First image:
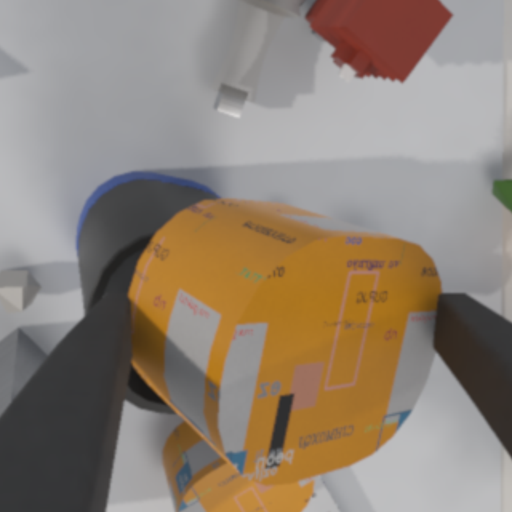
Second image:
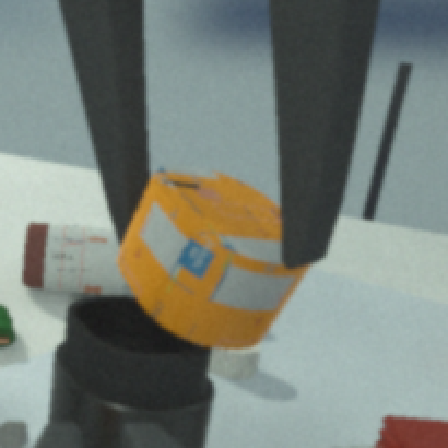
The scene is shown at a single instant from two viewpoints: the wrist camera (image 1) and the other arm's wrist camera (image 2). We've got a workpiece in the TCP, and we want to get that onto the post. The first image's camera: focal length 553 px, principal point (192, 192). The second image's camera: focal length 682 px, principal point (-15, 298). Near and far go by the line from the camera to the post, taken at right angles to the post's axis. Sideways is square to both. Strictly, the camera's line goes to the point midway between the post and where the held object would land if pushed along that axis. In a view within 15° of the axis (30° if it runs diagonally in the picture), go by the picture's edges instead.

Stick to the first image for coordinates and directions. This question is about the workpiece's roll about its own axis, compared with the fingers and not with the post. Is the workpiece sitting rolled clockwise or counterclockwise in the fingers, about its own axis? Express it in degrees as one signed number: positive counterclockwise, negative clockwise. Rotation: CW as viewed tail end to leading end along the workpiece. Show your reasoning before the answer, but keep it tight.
Across its leading end, its midline runs from (219, 390) to (255, 200)
Square in the fingers, that would run from (235, 385) to (239, 201)
So it's rolled about 12° clockwise
Answer: -12
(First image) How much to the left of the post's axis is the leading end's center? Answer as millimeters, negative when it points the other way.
-12.1
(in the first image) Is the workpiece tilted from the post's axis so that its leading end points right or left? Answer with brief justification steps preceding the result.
Leading end at (237, 297)
30 mm back along its center line: (330, 349)
If it were straight, that would be at (286, 369)
The difference has a component of 49.6 px right
At about 5.15 px/mm, that's 49.6 / 5.15 = 9.6 mm
Its tail end leans asin(9.6 / 30) = 19° that way, so its leading end points left
Answer: Left
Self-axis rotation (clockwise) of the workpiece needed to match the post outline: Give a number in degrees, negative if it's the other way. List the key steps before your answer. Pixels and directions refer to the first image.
Across its leading end, its midline runs from (219, 390) to (255, 200)
Matched to the post, that would run from (217, 390) to (258, 200)
So it's rolled about 2° counterclockwise
Answer: 2
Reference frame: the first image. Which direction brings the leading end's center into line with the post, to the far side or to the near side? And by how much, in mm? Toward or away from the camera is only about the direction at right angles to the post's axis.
Far side, 15.2 mm
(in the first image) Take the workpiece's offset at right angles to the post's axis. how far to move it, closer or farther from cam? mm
farther, 15.2 mm
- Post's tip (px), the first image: (210, 345)
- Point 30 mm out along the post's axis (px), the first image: (247, 421)
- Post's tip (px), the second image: (136, 323)
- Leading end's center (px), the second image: (188, 292)
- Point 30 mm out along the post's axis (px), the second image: (147, 241)
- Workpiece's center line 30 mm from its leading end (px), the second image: (227, 221)
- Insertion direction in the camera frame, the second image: [-0.04, 0.93, 0.36]
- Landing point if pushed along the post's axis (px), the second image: (184, 318)
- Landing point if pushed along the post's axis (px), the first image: (225, 279)
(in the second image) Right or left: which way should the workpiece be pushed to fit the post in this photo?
It should be pushed to the left.
